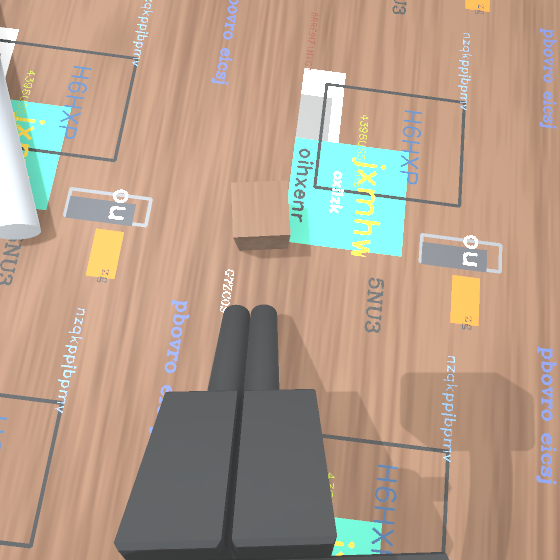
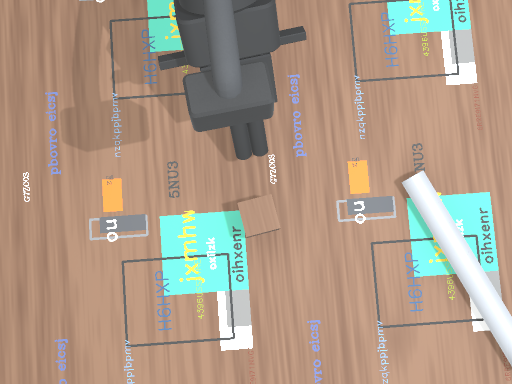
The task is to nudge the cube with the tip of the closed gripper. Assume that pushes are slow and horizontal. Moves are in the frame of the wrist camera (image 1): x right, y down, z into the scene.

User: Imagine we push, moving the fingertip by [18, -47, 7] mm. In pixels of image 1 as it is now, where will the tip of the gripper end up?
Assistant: [289, 222]

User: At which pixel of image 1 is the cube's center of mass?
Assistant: [261, 218]

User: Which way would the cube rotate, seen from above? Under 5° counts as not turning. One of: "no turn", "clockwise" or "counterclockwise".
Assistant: counterclockwise
